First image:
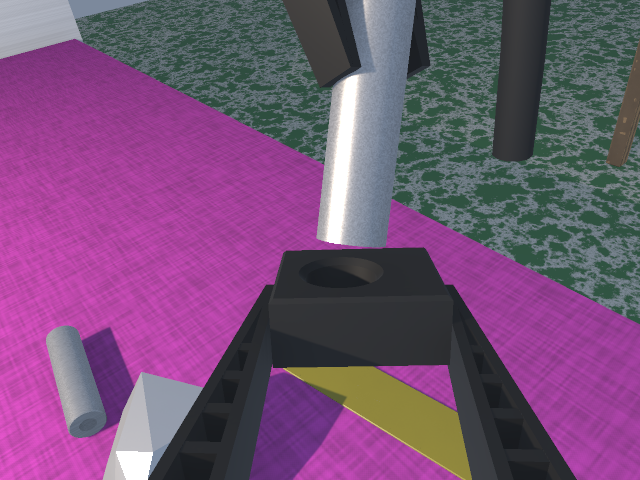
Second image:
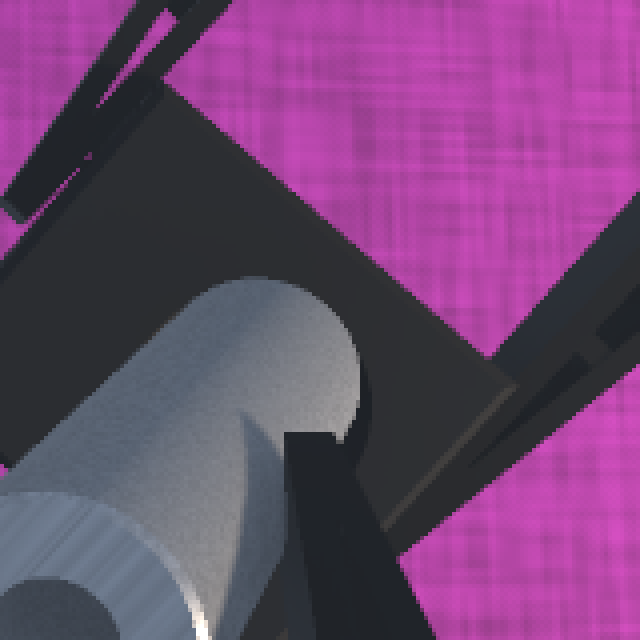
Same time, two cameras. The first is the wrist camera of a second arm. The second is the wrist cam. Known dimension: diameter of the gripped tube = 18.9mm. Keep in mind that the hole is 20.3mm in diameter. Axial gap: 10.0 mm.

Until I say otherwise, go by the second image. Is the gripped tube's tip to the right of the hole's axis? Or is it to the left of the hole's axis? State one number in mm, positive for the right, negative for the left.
0
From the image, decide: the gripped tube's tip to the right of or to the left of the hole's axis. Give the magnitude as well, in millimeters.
0 mm
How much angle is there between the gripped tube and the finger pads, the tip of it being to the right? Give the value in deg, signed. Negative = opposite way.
13
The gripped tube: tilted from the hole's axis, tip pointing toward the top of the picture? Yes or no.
Yes
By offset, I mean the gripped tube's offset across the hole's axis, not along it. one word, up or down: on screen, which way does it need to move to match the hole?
down
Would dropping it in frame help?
Yes
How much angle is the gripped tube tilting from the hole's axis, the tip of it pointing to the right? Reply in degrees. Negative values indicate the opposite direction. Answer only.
14
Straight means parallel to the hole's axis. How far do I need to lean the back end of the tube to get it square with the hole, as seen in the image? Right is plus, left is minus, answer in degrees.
14°
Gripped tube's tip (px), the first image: (351, 241)
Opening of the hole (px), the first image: (340, 271)
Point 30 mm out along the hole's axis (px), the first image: (338, 166)
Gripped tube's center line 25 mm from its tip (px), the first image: (361, 149)
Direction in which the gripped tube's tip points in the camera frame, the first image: [-0.11, 0.99, 0.11]
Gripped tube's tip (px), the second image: (258, 377)
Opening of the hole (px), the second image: (249, 408)
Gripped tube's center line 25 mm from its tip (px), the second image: (208, 442)
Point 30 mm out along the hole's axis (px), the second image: (273, 470)
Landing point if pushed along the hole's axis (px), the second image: (251, 361)
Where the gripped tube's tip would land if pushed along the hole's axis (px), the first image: (351, 276)
